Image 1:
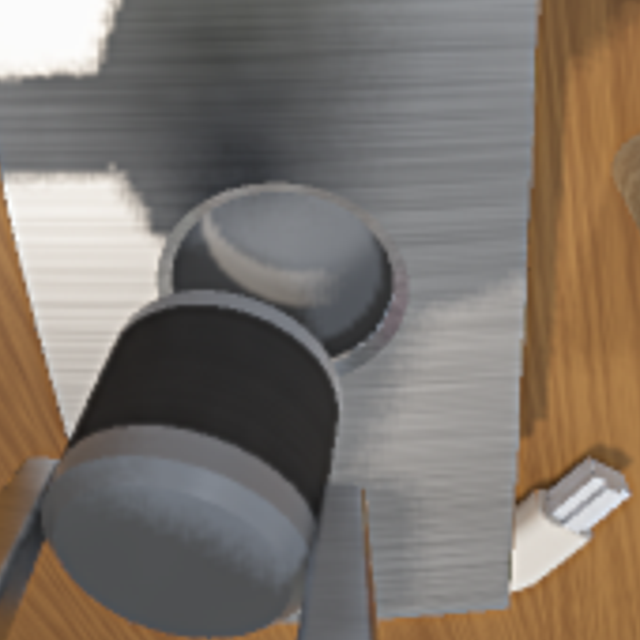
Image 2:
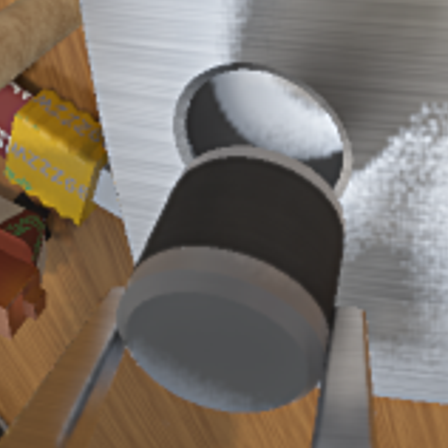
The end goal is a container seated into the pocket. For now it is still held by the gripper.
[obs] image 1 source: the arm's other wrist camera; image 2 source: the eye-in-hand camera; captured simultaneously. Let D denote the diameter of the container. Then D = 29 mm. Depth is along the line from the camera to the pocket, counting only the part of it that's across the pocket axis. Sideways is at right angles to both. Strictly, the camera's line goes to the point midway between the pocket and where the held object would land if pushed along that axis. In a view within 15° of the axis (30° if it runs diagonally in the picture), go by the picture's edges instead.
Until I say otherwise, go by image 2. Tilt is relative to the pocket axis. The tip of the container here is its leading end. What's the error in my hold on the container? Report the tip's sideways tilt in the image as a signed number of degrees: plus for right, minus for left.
-7°
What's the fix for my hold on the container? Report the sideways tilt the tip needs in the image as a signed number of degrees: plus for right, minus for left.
7°
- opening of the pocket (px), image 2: (259, 148)
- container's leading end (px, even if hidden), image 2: (260, 211)
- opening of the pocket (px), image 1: (282, 291)
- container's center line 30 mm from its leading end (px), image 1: (175, 552)
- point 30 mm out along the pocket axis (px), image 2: (197, 248)
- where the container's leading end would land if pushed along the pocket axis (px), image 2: (292, 154)
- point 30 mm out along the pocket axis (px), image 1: (275, 441)
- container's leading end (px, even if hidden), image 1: (227, 374)
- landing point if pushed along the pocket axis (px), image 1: (237, 290)
